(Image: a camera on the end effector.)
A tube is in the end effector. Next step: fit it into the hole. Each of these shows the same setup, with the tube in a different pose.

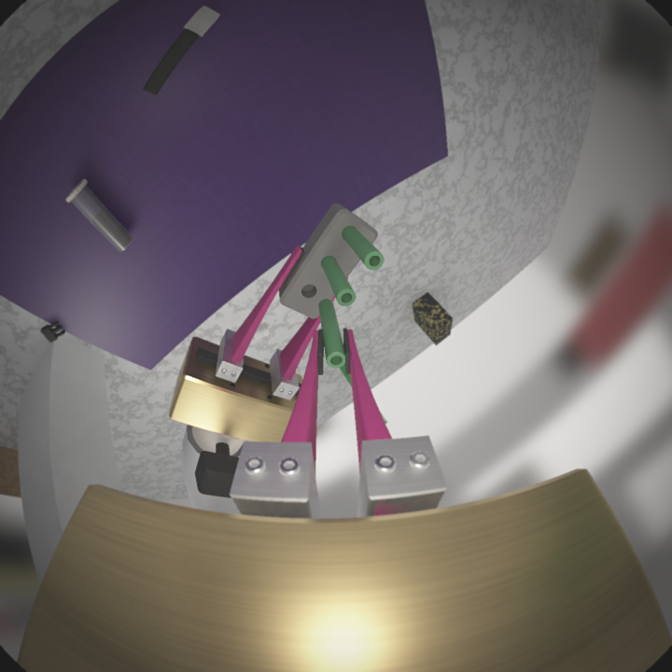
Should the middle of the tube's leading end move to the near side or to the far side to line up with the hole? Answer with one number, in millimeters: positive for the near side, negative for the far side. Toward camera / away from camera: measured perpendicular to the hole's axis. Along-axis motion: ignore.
8
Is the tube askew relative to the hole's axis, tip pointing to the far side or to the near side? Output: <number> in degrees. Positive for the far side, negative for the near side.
4.6
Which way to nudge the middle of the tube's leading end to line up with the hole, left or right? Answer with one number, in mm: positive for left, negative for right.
8
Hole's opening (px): (309, 291)

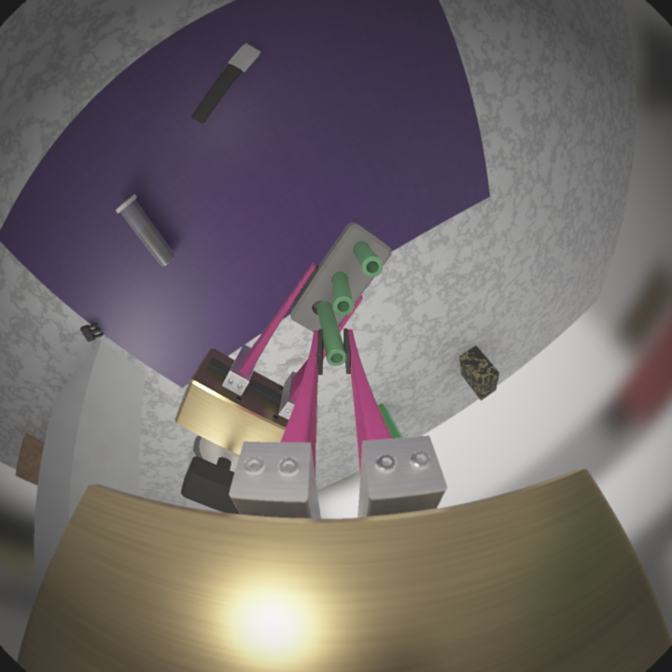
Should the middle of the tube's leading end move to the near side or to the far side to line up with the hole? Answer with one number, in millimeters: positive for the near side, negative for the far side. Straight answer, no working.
0
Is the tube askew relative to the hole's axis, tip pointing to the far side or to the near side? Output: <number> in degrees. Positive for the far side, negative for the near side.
-2.9
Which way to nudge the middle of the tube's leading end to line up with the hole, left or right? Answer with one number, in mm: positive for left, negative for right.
3
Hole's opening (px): (319, 308)

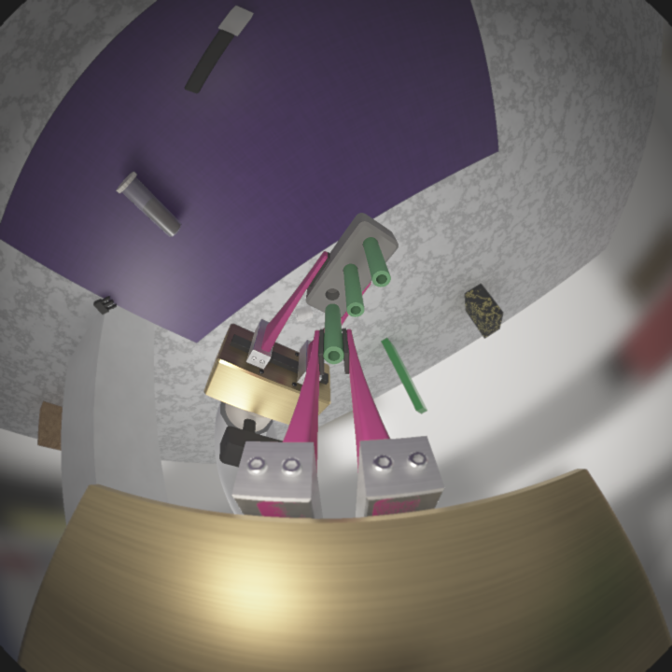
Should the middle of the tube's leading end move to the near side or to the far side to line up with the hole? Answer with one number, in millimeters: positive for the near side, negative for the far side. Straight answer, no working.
-2
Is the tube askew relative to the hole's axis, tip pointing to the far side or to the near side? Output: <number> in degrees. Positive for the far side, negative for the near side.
13.7
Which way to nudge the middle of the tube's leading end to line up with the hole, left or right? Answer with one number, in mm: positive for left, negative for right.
0
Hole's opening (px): (332, 294)

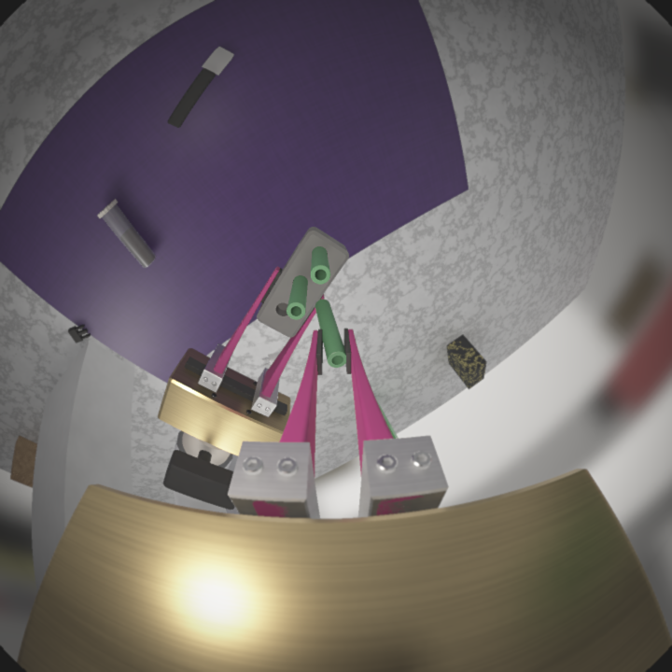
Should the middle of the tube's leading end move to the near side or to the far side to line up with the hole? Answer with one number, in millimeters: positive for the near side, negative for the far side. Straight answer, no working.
-11
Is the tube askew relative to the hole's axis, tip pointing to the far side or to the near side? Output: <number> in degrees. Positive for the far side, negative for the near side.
-3.5
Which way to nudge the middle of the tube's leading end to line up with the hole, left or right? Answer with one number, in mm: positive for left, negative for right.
27
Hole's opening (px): (283, 309)

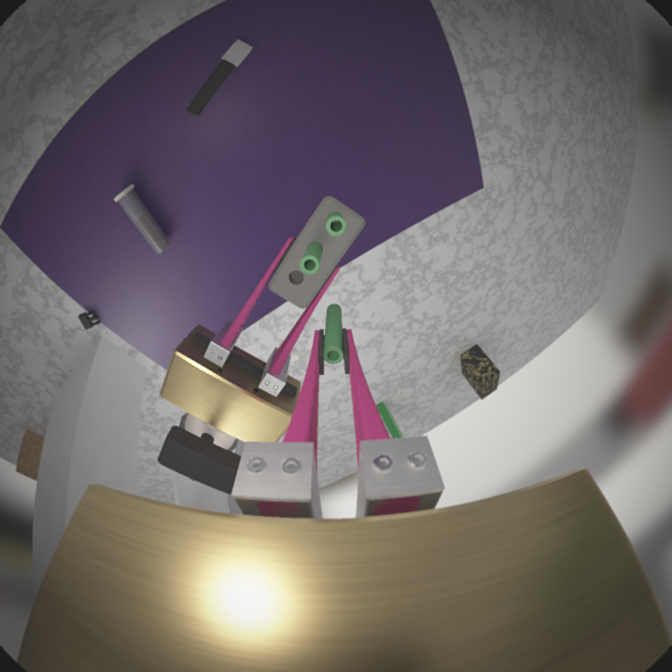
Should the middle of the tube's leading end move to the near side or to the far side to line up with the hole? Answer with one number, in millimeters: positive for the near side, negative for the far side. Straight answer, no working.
15
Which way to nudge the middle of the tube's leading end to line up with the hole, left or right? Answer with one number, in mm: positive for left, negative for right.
30
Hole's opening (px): (296, 277)

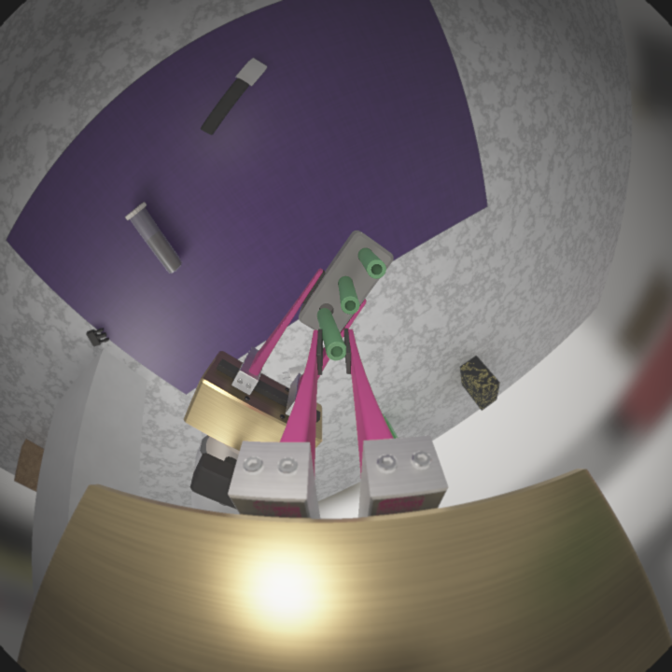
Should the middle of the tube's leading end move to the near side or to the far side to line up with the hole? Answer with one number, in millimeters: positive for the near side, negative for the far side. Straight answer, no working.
-1
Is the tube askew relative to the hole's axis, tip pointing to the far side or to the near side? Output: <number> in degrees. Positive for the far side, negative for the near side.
3.3
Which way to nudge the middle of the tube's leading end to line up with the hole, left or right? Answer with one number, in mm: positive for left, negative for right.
-1
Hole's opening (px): (326, 310)

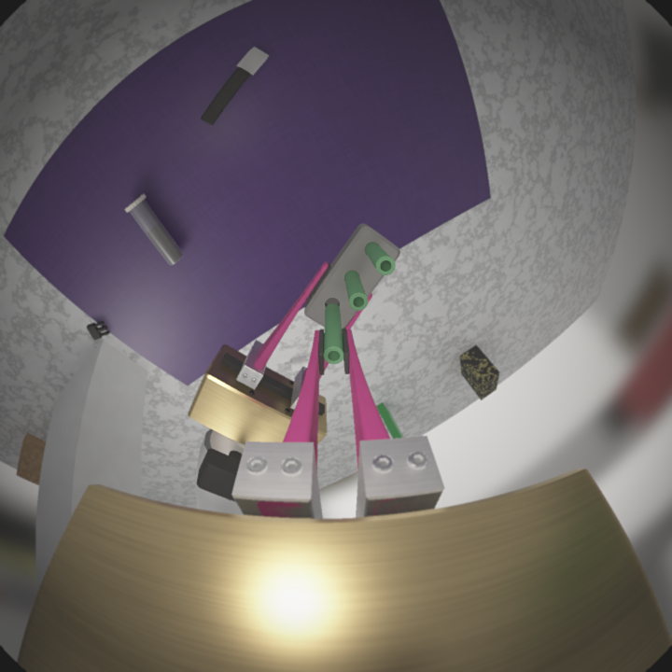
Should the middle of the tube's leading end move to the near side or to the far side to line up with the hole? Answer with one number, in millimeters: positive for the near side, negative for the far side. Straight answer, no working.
0
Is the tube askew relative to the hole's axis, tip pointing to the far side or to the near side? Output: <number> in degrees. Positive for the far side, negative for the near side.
0.0
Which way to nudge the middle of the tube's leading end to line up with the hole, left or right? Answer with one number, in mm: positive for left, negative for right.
0
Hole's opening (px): (332, 304)

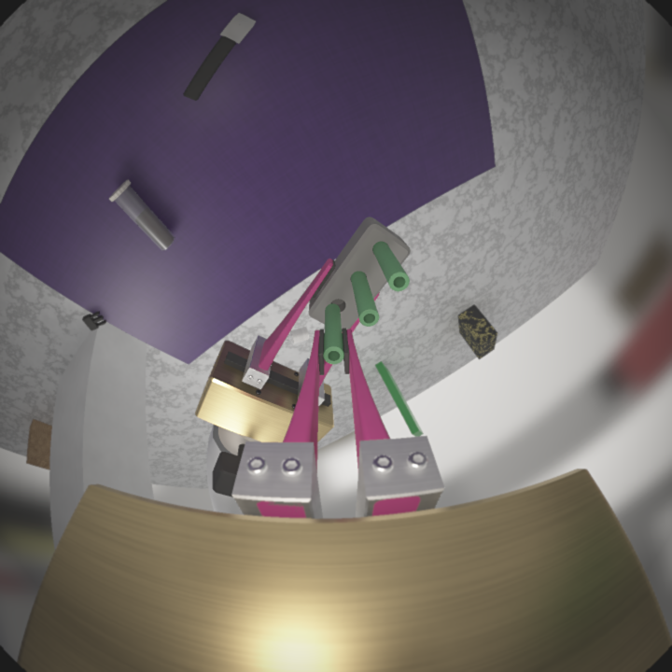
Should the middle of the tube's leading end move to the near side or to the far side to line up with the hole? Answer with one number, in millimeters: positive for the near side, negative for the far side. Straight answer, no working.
2
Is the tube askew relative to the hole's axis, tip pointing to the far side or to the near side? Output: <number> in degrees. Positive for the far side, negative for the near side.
8.8
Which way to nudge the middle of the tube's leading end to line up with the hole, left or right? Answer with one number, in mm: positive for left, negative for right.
-4
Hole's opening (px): (338, 305)
